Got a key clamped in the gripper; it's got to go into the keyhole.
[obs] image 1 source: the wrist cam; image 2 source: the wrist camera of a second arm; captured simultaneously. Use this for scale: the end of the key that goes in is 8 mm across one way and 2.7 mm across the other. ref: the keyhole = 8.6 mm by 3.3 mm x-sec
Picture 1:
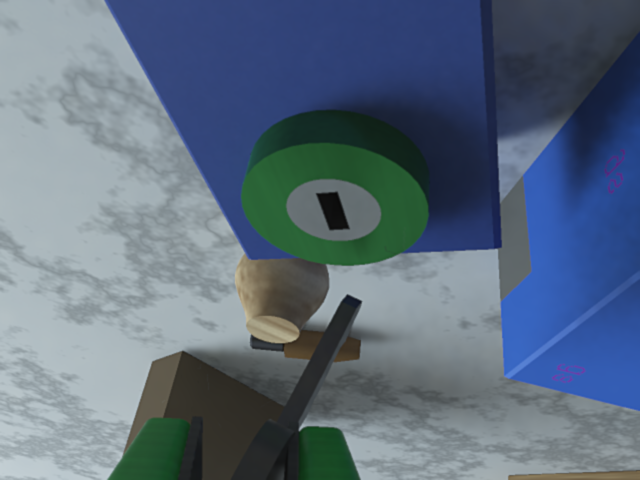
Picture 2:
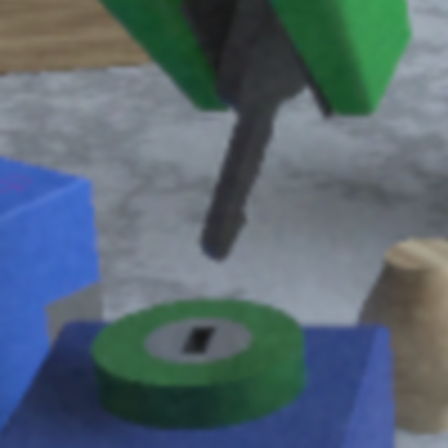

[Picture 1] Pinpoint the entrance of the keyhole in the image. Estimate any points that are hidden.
(333, 211)

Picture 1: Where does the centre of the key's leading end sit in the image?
(354, 300)

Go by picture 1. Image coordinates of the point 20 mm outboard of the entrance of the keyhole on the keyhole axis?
(315, 330)

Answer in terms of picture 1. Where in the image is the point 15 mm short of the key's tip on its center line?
(312, 380)

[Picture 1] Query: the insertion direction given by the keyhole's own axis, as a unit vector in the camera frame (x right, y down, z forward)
[0.13, -0.79, 0.60]

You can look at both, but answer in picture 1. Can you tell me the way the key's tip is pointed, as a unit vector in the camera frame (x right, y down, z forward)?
[0.44, -0.75, 0.48]

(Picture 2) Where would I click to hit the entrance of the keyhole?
(198, 340)

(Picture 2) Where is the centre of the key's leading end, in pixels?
(215, 256)

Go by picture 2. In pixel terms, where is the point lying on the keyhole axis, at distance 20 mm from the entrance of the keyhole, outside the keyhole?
(187, 201)

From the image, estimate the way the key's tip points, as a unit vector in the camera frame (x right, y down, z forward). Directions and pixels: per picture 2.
[-0.35, 0.85, 0.39]

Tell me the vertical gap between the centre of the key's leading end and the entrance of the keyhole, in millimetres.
5.4

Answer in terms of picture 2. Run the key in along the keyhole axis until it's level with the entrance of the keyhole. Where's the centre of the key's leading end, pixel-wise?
(218, 291)

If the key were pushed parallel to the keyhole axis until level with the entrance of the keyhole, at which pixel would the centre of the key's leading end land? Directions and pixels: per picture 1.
(357, 273)

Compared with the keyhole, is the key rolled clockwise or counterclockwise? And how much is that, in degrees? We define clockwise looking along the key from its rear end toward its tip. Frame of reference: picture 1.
19° clockwise

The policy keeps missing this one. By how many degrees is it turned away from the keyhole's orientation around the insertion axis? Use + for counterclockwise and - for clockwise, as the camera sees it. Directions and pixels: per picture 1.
-19°

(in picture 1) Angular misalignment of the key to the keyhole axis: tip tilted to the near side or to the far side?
near side

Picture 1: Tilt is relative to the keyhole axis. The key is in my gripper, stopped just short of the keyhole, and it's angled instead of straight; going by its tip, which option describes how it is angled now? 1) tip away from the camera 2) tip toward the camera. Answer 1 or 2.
2

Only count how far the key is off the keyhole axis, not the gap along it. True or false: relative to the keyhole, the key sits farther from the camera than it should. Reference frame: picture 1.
True

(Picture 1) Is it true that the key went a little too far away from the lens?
Yes

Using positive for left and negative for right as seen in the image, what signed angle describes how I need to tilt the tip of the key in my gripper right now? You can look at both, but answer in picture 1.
19°

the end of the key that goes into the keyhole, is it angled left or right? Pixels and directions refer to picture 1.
right

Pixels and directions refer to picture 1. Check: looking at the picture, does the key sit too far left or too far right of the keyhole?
Too far right

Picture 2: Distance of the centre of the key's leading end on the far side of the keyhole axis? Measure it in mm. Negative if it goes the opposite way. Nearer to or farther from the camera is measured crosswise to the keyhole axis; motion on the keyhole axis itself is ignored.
15.7

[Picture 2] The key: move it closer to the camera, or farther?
Closer

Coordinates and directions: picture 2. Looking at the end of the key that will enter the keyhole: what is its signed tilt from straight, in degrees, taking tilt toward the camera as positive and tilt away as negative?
-5°

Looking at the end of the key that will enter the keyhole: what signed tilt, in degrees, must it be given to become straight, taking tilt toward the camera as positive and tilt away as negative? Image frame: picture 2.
5°
